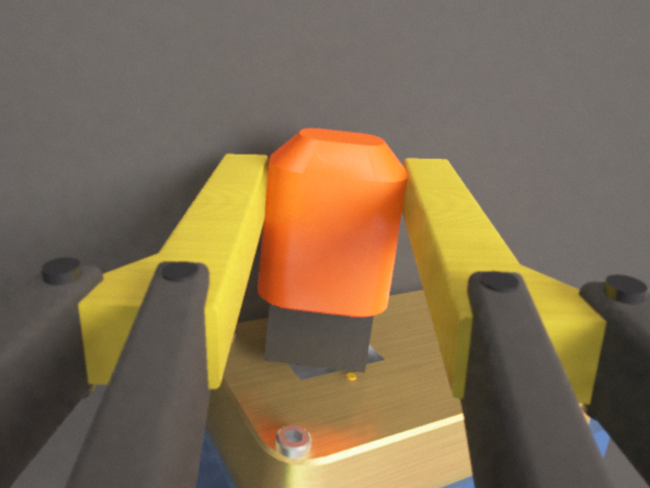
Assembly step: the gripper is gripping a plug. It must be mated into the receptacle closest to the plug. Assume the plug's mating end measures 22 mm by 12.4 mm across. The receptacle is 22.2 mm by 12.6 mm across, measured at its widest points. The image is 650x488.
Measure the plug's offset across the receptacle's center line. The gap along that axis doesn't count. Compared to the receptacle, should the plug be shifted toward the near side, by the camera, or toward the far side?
Toward the far side, 2.5 mm.
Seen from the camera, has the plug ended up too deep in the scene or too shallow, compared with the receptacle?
Too shallow
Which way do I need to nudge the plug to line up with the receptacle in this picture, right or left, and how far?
Right, 3.5 mm
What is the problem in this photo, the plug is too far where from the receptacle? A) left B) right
A
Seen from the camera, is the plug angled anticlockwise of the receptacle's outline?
No
